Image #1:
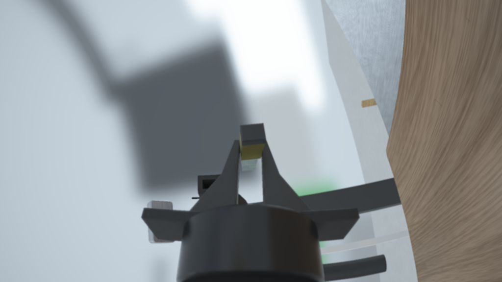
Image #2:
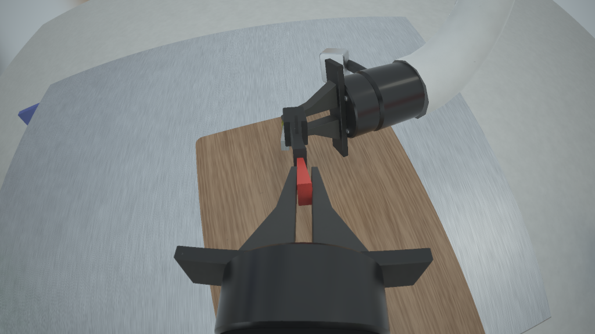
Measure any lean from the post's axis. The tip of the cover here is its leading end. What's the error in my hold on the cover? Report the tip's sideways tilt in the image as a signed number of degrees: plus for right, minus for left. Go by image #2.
-5°

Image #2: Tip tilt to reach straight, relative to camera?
4° toward the camera.

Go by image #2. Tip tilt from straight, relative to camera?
4° away from the camera.

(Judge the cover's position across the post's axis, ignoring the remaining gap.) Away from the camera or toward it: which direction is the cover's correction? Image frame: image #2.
Away from the camera.

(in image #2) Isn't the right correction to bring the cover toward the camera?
No

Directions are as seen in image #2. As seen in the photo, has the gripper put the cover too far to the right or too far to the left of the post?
It has put it too far to the right.

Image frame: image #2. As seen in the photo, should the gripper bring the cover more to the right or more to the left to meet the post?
It should bring it more to the left.
